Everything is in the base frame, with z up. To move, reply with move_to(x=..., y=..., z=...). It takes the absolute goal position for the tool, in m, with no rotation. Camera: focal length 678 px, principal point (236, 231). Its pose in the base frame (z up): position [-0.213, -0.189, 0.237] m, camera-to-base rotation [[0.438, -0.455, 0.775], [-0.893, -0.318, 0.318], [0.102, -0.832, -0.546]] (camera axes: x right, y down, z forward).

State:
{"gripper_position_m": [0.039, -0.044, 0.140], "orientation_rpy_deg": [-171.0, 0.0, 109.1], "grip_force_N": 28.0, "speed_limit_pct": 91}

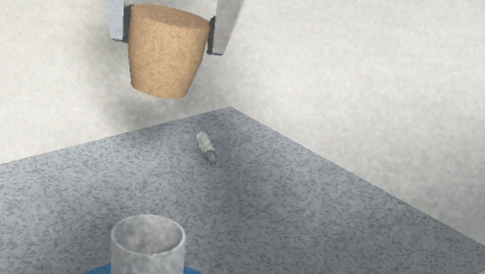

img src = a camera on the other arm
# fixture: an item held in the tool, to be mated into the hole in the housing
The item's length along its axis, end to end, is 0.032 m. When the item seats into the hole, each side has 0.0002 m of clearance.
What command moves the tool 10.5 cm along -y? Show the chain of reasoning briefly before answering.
Now at [0.039, -0.044, 0.140]
Move by [0.000, -0.105, 0.000]
x: 0.039 + 0.000 = 0.039
y: -0.044 - 0.105 = -0.149
z: 0.140 + 0.000 = 0.140
Final answer: move_to(x=0.039, y=-0.149, z=0.140)
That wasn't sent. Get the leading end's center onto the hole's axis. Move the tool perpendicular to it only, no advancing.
move_to(x=0.028, y=-0.048, z=0.140)
